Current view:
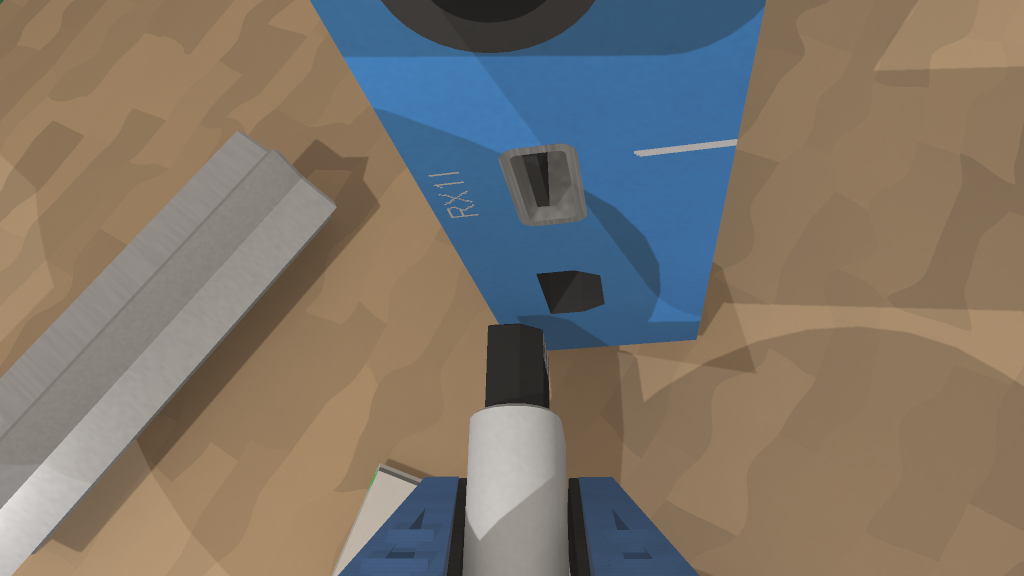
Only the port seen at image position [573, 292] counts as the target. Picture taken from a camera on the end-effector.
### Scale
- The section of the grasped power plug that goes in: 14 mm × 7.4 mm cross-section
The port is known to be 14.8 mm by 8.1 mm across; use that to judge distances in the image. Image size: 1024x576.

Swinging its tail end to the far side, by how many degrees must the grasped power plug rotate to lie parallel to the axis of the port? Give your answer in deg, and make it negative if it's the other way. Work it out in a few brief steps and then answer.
If it were straight, the grasped power plug would be seen about 71° from end-on
It's seen about 64° from end-on
Its tail end leans 71 - 64 = 7° to the near side, so its tip points to the far side
Answer: 7

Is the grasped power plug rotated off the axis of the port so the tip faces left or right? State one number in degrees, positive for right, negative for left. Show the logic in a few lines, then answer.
Tip at (520, 345)
20 mm back along its center line: (519, 483)
If it were straight, that would be at (523, 487)
The difference has a component of 3.4 px left
At about 7.54 px/mm, that's 3.4 / 7.54 = 0.5 mm
Its tail end leans asin(0.5 / 20) = 1° that way, so its tip points right
Answer: 1

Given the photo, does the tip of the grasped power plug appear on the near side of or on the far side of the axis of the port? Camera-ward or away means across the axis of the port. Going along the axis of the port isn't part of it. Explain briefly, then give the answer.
Tip at (520, 345), port at (573, 292)
Gap along the axis ≈ 4.8 mm
Pushed straight in, it lands at (519, 314)
Its miss has a component of 19.8 px to the far side
Scale that way ≈ 2.61 px/mm
Offset = 19.8 / 2.61 = 7.6 mm
Answer: far side

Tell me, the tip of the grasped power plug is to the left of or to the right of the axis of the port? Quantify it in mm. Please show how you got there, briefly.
Tip at (520, 345), port at (573, 292)
Gap along the axis ≈ 4.8 mm
Pushed straight in, it lands at (519, 314)
Its miss has a component of 53.9 px left
Scale that way ≈ 6.98 px/mm
Offset = 53.9 / 6.98 = 7.7 mm
Answer: left, 7.7 mm

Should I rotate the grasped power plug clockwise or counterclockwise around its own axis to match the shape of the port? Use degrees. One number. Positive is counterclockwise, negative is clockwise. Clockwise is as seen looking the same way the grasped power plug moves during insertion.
3
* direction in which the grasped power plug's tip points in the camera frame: [0.01, -0.85, 0.52]
